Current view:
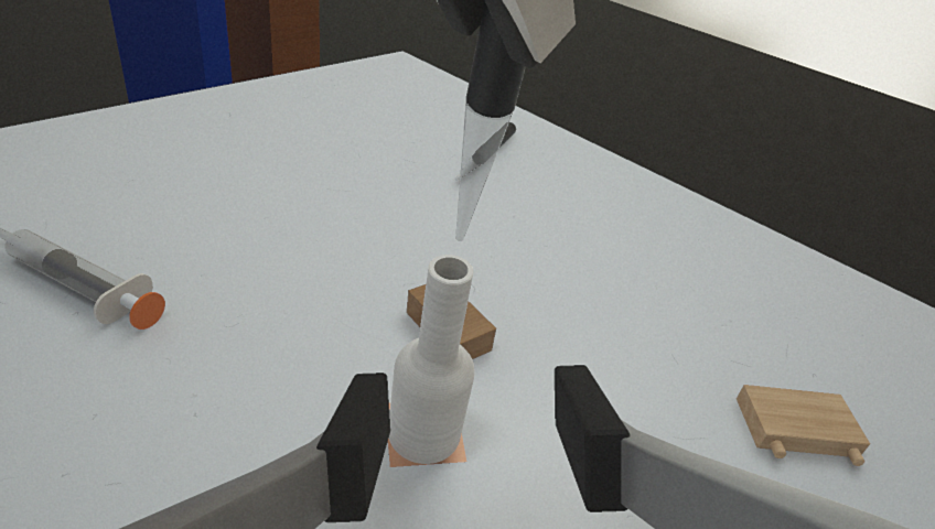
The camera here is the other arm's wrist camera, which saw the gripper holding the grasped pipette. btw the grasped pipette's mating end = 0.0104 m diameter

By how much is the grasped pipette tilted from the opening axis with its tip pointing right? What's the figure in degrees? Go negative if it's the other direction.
-2.5

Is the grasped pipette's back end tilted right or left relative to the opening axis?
Right

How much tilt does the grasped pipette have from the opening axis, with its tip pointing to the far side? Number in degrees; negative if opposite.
2.3

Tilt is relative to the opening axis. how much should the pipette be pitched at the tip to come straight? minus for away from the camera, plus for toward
+2.3°

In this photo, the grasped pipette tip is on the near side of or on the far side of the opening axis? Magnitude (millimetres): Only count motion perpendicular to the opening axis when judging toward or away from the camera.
Near side, 30.4 mm

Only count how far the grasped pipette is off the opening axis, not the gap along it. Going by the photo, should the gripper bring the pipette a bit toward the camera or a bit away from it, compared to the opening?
A bit away from the camera, 30.4 mm.
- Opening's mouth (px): (451,268)
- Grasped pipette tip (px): (459,238)
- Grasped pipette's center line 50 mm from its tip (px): (501,55)
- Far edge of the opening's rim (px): (453,257)
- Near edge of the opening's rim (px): (449,279)
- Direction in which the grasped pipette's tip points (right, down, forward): [-0.18, 0.72, 0.67]
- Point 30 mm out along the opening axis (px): (463,193)

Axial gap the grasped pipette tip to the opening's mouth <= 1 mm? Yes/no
No
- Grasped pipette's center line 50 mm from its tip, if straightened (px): (491,49)
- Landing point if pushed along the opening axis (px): (443,335)
